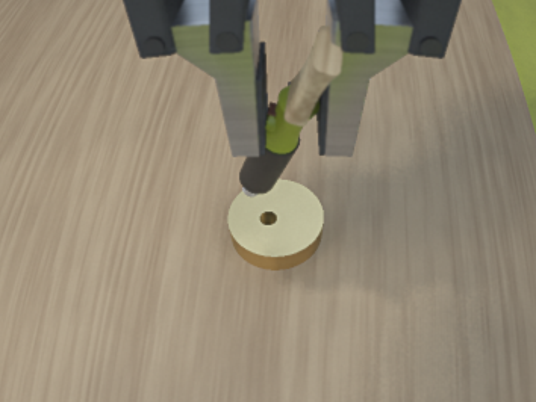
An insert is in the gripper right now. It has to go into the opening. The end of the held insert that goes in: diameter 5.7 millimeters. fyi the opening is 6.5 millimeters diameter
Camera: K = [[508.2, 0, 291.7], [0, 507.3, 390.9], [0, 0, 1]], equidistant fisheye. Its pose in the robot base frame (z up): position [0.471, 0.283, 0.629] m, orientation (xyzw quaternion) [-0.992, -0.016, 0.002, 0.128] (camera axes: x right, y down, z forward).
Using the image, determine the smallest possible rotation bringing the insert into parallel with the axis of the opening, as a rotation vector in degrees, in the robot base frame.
[-11, -17, 0]
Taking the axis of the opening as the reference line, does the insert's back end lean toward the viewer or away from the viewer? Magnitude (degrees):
Toward, 13°
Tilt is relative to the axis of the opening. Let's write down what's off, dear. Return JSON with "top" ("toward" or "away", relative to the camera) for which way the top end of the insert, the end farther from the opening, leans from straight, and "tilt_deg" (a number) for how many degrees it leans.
{"top": "toward", "tilt_deg": 13}
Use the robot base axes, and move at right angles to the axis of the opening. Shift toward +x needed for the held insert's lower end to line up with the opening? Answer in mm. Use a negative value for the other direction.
4.4
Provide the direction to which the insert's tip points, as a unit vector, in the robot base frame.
[-0.29, 0.19, -0.94]
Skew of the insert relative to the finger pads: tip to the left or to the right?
Left
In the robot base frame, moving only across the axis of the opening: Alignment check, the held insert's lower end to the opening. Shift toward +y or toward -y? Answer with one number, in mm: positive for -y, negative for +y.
-4.7
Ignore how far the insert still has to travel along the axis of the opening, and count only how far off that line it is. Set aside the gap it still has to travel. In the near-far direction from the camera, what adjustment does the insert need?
Move it farther from the camera.
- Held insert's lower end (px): (251, 189)
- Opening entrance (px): (268, 218)
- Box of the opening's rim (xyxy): [259, 211, 277, 225]
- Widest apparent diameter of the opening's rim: 18 px
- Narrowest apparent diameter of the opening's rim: 14 px
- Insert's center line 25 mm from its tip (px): (270, 153)
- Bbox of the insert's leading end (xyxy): [242, 181, 259, 197]
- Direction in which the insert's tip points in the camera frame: [-0.29, 0.05, 0.96]
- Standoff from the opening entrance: 23.9 mm
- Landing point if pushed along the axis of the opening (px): (255, 228)
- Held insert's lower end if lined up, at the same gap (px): (265, 178)
